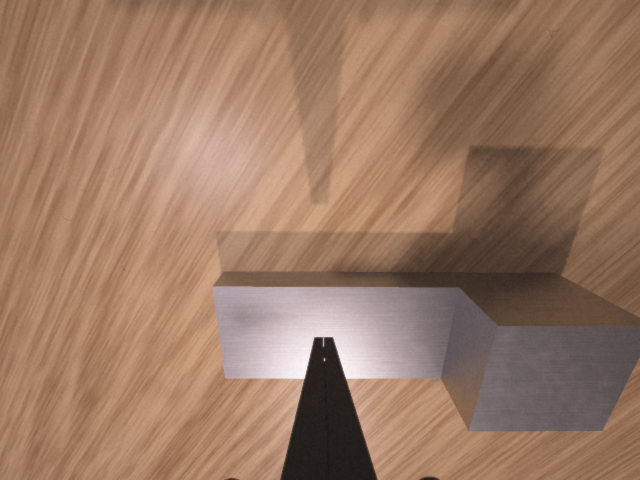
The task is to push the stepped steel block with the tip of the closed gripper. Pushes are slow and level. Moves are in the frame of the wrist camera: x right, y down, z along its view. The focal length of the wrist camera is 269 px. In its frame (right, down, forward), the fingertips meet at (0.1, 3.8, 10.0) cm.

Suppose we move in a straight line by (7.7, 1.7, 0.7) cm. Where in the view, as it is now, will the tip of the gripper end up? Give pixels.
(517, 377)

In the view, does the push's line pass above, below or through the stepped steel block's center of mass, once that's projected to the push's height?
Through it

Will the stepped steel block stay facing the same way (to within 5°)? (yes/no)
yes

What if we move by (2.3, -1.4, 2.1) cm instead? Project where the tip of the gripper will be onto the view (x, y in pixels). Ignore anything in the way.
(373, 292)

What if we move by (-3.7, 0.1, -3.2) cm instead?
(180, 391)
